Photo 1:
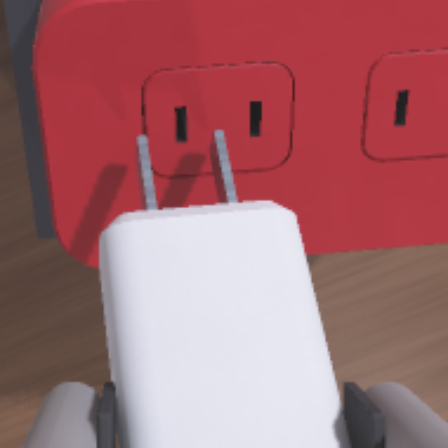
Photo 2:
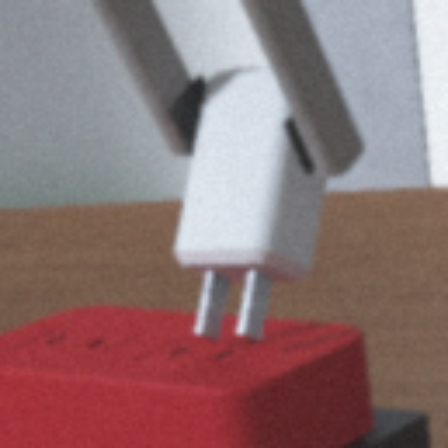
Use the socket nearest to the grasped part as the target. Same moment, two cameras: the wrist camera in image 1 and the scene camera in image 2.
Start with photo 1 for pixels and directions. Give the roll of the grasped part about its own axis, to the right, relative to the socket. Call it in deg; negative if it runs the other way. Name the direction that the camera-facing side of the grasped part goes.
4

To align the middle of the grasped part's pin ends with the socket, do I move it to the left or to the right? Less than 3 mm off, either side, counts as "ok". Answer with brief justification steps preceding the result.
Tip at (178, 140), socket at (218, 122)
Gap along the axis ≈ 3.6 mm
Pushed straight in, it lands at (175, 131)
Its miss has a component of 43.5 px to the left
Scale that way ≈ 5.88 px/mm
Offset = 43.5 / 5.88 = 7.4 mm
So: Right

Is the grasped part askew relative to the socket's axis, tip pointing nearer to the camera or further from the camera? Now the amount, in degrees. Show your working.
If it were straight, the grasped part would be seen about 28° from end-on
It's seen about 61° from end-on
Its tail end leans 61 - 28 = 33° further from the camera, so its tip points nearer to the camera
So: 33° nearer
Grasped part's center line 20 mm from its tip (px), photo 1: (197, 251)
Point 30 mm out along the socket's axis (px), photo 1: (249, 216)
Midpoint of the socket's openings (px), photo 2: (201, 352)
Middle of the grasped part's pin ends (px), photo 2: (227, 338)
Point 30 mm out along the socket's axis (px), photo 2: (182, 224)
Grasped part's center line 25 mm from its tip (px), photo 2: (247, 234)
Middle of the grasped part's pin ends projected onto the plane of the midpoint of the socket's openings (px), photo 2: (230, 353)

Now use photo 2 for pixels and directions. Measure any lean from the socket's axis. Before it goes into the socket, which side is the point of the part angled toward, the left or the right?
It's angled toward the left.

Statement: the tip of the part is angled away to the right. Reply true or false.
false
